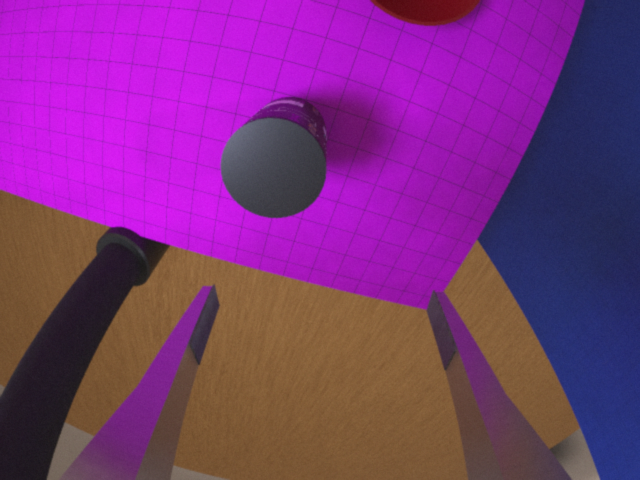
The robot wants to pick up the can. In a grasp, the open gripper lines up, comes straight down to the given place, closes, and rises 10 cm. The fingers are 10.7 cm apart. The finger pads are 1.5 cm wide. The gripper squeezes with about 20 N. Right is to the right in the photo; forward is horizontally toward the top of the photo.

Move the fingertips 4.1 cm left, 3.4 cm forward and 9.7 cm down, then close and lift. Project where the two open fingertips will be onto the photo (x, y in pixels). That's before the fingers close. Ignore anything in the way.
(196, 166) and (343, 167)

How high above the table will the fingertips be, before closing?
10.3 cm

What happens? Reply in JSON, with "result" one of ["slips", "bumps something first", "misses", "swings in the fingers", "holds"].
{"result": "holds"}

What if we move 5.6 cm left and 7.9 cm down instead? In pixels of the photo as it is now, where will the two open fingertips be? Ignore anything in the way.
(176, 219) and (320, 221)

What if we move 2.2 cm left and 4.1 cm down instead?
(202, 248) and (377, 253)

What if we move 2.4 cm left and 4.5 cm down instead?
(200, 245) and (372, 250)

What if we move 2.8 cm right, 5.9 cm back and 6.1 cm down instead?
(290, 298) and (428, 300)

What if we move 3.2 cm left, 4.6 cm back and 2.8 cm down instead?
(198, 314) and (357, 322)

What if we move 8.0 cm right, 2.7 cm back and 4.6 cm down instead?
(365, 279) and (506, 279)

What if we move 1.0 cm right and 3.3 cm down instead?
(249, 256) and (431, 261)

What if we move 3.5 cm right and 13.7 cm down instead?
(303, 185) and (425, 190)
